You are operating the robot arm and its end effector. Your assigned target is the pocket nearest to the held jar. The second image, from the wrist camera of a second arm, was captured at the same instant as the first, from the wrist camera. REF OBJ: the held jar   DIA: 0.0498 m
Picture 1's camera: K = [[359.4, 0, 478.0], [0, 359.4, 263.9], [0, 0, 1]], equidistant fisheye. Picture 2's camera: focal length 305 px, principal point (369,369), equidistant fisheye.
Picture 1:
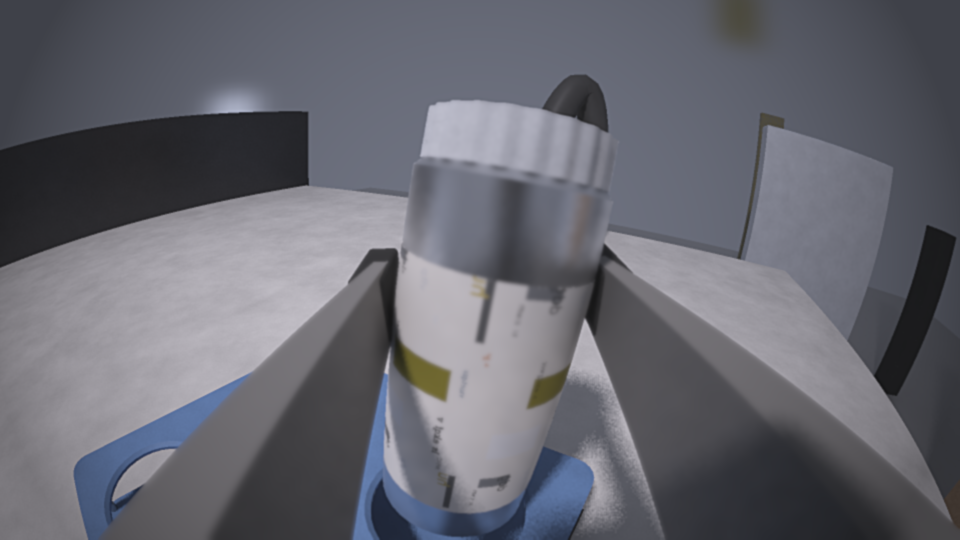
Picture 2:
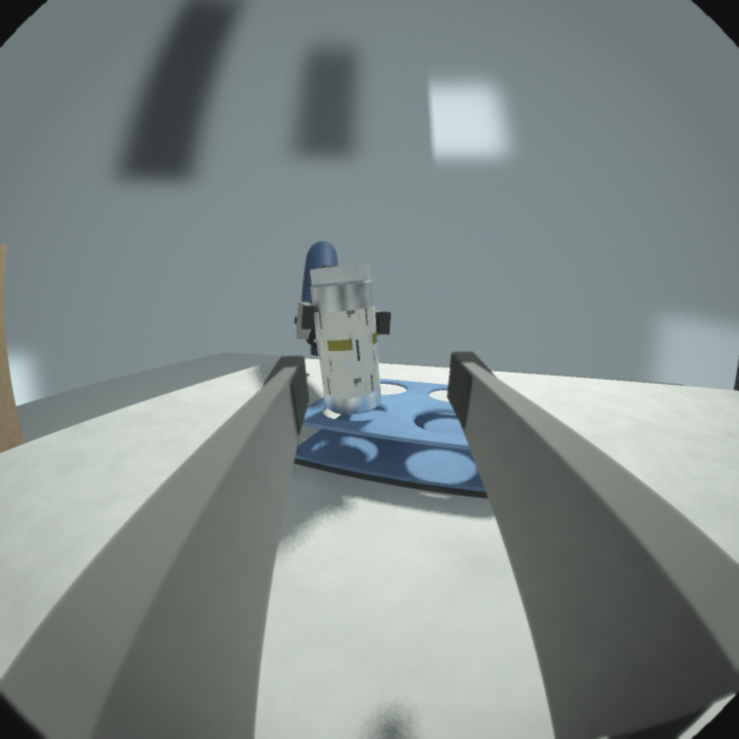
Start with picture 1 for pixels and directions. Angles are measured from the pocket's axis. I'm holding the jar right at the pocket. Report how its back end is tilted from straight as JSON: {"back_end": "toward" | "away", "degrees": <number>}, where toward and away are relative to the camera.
{"back_end": "away", "degrees": 6}

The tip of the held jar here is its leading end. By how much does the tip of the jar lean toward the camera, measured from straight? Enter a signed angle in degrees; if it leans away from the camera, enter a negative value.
6°

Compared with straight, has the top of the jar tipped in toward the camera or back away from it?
It has tipped 6 degrees back away from the camera.

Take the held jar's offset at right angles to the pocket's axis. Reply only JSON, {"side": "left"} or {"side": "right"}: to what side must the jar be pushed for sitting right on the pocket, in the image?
{"side": "left"}

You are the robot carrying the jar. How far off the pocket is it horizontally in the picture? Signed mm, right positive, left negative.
+1.5 mm

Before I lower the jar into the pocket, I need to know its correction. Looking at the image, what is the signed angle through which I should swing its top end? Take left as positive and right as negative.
7°

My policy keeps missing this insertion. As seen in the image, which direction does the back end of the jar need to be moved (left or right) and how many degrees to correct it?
Left, 7 degrees

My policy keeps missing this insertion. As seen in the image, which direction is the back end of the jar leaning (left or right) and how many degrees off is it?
Right, 7 degrees

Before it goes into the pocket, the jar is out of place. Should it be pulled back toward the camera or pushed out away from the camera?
Pulled back

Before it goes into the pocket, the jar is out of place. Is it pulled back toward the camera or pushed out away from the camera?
Pushed out

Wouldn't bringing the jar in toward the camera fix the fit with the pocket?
Yes
